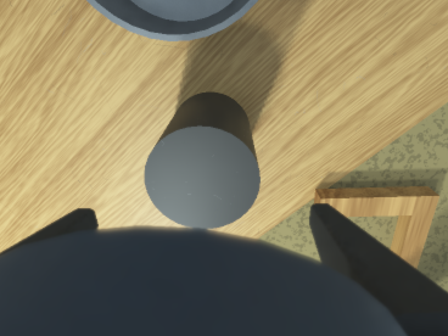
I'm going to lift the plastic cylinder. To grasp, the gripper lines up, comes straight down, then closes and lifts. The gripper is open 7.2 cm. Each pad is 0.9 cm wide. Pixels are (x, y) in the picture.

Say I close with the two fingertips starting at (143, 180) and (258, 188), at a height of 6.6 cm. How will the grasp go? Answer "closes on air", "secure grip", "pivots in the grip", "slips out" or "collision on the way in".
secure grip
